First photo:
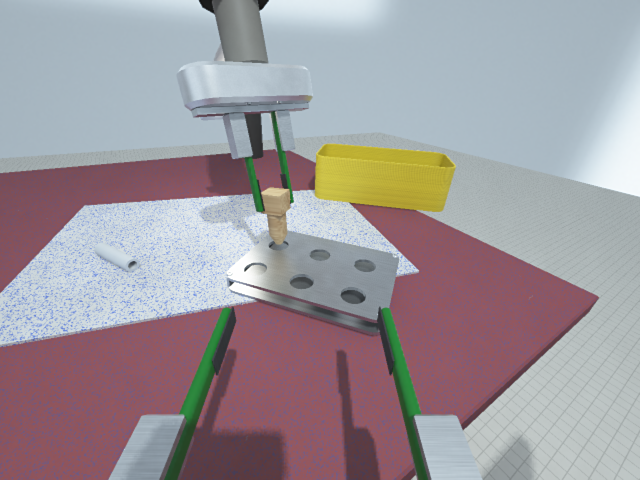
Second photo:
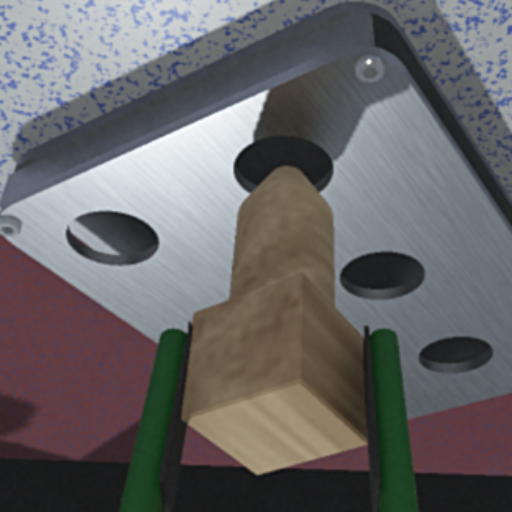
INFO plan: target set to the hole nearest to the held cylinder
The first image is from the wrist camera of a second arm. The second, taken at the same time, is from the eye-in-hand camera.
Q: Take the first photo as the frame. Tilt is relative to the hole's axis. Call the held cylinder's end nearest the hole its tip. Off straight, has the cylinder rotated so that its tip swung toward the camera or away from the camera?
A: Toward the camera

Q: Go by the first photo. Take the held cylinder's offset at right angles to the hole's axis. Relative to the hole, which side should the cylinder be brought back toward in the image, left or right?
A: Left
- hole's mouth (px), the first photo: [278, 245]
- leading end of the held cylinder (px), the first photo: [279, 243]
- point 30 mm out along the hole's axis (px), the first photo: [277, 223]
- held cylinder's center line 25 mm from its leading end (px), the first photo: [277, 224]
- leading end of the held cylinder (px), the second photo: [287, 178]
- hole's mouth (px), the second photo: [283, 170]
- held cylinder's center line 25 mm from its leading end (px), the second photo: [283, 258]
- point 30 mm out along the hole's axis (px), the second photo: [281, 273]
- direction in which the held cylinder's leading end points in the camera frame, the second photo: [0.00, -0.67, 0.74]
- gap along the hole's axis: 2.5 mm
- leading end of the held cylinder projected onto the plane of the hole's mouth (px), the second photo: [287, 170]
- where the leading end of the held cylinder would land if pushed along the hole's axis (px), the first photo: [279, 244]
